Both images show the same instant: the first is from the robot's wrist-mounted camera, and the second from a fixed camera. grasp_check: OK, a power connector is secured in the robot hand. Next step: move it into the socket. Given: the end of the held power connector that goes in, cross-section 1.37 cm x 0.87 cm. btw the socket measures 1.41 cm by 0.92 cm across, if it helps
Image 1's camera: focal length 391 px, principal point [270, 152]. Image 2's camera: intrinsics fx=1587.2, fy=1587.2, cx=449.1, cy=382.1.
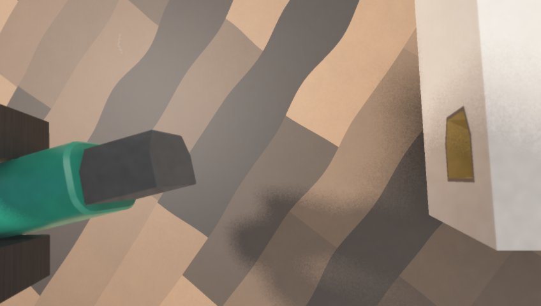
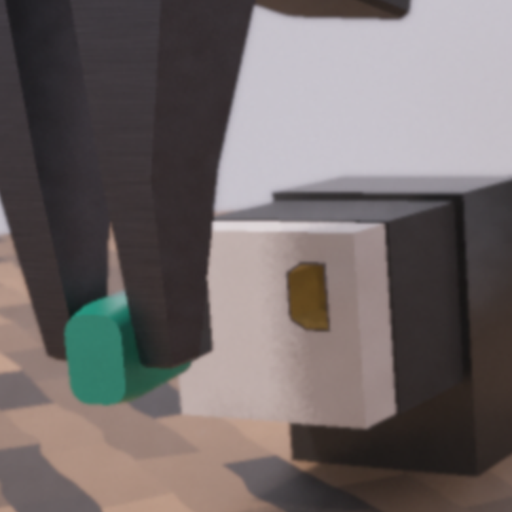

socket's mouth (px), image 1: [457, 146]
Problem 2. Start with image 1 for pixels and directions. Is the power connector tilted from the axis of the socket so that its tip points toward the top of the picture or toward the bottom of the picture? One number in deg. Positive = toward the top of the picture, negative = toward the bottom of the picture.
+11
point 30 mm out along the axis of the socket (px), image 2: [230, 323]
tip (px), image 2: [190, 315]
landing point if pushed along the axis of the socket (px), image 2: [305, 278]
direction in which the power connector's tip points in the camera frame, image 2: [0.26, -0.23, 0.94]
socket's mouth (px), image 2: [307, 296]
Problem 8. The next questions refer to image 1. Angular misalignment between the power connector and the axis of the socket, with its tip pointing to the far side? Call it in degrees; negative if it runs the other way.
+1
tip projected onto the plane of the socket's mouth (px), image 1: [464, 143]
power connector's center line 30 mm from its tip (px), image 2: [120, 348]
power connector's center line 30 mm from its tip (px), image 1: [20, 199]
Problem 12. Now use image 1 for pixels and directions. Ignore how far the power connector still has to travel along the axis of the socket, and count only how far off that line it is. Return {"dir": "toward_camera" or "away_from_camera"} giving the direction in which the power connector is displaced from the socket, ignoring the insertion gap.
{"dir": "toward_camera"}
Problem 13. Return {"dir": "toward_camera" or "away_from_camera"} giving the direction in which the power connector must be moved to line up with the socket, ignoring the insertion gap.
{"dir": "away_from_camera"}
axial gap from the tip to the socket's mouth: 43 mm
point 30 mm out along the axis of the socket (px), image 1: [258, 157]
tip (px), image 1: [174, 158]
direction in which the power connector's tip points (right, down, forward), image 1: [0.95, -0.24, -0.20]
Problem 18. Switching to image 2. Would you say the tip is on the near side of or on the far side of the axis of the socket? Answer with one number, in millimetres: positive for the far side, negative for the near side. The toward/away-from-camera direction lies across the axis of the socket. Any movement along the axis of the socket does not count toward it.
-1
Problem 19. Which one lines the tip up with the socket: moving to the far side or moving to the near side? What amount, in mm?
far side, 1 mm
